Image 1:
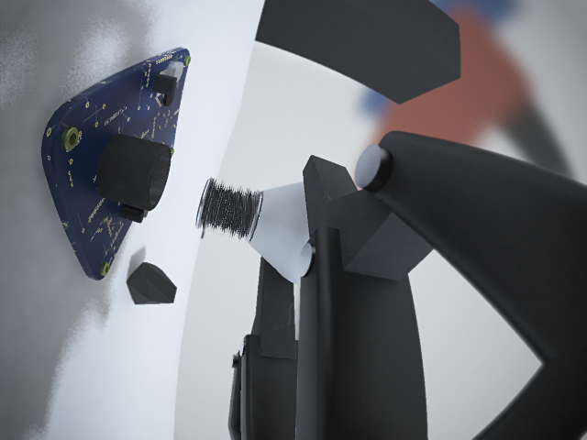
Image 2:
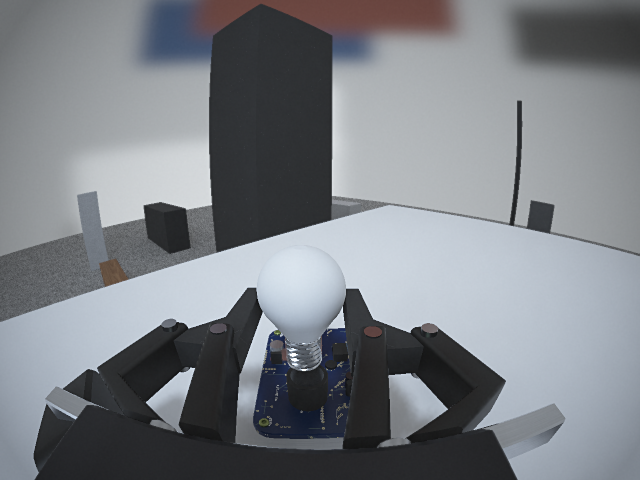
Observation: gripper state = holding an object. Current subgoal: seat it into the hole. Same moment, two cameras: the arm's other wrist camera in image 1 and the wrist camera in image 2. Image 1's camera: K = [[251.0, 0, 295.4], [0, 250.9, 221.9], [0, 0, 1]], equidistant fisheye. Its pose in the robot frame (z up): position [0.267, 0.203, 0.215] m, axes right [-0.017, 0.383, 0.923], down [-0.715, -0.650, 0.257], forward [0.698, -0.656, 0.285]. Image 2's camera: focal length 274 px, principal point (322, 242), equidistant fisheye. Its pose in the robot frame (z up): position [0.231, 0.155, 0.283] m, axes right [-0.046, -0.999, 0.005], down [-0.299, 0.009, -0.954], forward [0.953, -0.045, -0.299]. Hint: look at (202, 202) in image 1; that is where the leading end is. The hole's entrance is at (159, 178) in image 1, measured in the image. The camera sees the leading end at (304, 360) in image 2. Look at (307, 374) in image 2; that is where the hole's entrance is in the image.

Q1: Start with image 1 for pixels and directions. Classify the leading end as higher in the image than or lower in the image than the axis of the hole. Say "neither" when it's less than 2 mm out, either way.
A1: Lower
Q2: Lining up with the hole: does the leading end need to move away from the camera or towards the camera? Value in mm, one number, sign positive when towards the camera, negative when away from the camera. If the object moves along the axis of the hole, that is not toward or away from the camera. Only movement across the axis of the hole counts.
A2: -4
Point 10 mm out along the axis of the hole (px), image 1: (193, 187)
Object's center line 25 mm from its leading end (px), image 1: (295, 227)
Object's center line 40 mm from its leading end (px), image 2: (300, 266)
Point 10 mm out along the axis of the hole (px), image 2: (306, 358)
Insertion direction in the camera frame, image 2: [-0.01, 0.95, 0.30]
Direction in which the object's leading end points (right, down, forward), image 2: [0.00, 0.95, 0.30]
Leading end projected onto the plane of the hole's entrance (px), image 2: (305, 383)
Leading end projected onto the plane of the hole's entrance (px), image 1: (152, 188)
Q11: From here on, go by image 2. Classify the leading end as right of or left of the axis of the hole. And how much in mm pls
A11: Left, 1 mm
